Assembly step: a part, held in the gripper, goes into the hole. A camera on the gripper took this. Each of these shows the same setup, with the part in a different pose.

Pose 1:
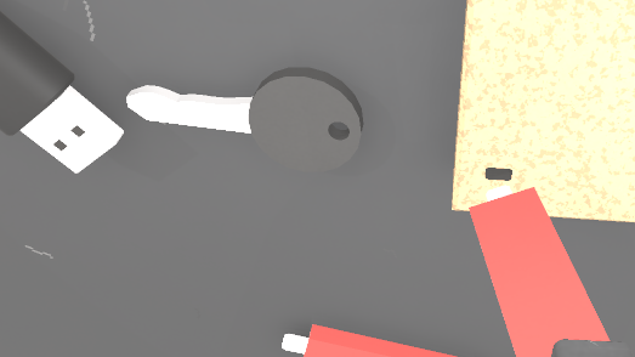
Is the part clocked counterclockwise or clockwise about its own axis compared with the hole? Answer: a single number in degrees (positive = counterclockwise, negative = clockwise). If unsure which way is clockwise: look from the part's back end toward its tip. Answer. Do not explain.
19
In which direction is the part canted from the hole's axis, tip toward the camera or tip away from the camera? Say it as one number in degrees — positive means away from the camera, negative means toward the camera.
6
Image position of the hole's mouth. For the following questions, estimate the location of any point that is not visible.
x=498, y=174
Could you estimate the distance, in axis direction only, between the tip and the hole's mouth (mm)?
8.2 mm

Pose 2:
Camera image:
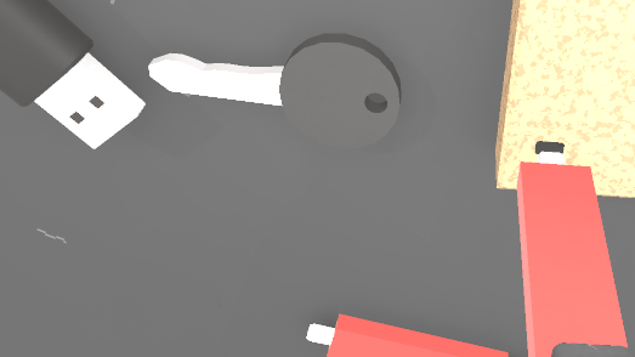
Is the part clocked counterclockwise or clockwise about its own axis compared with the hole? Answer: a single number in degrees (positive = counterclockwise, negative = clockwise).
0
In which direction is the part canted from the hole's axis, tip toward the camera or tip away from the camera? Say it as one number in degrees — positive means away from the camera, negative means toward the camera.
0
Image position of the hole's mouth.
x=549, y=148
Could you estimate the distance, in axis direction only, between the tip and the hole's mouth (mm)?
2.3 mm

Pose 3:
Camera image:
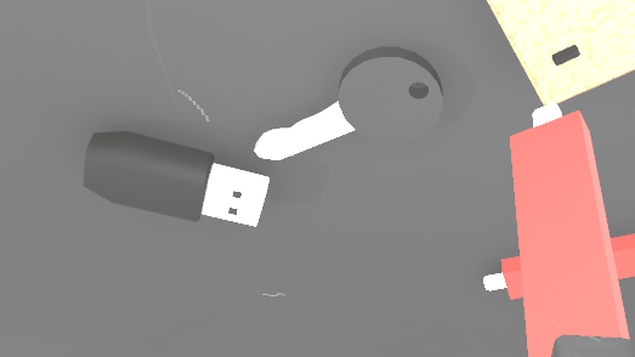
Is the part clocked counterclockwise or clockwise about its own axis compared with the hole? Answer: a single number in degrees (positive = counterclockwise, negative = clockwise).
-1
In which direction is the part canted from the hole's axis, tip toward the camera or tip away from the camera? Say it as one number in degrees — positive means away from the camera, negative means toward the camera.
-2
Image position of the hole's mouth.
x=565, y=55
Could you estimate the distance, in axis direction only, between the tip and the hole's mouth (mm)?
19.6 mm

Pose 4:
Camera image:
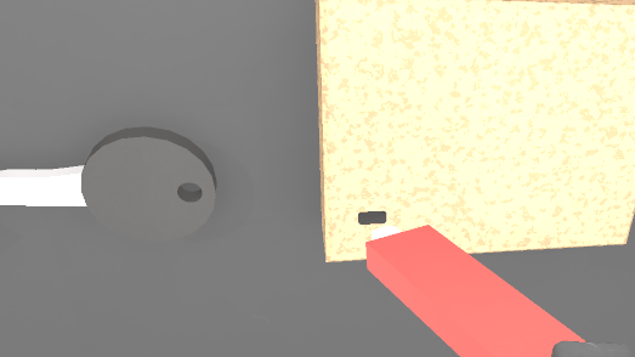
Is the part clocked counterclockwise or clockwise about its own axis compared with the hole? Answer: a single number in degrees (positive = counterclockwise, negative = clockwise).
2
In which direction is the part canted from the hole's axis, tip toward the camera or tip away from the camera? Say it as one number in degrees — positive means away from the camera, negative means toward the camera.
5
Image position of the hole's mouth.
x=372, y=217
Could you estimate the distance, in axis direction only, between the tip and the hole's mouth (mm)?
7.1 mm

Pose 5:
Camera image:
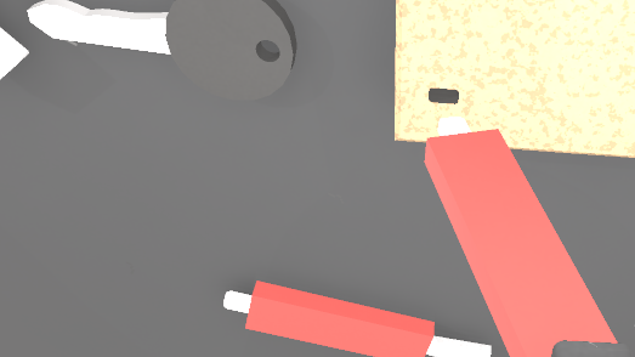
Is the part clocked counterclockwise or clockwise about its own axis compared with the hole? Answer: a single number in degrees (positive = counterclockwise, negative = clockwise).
-1
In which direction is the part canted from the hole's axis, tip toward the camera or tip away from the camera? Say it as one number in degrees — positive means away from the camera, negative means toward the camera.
-8
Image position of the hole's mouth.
x=443, y=96
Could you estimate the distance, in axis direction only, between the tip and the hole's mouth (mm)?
7.5 mm

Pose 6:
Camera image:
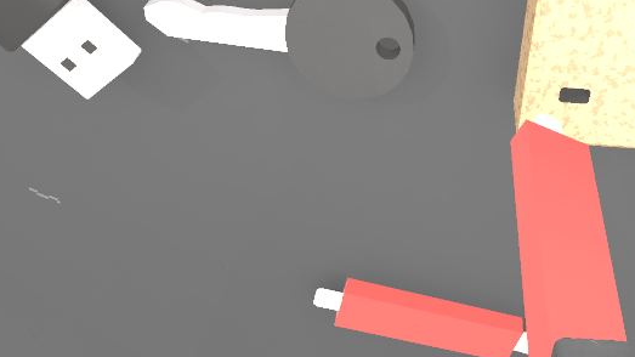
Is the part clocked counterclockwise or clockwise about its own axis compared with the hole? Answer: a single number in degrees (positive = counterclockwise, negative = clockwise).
-23
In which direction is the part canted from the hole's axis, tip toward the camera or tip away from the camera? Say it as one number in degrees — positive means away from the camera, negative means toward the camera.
-6
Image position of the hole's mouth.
x=574, y=95
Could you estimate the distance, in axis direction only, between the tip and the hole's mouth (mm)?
1.7 mm

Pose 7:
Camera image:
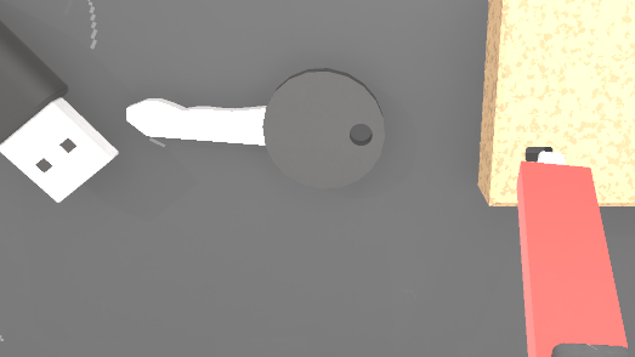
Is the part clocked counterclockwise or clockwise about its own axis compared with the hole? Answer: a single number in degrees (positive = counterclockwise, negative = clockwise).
-1
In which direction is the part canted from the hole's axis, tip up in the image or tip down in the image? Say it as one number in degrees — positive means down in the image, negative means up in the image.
-18
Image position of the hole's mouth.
x=539, y=154
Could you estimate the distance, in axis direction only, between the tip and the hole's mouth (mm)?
4.7 mm
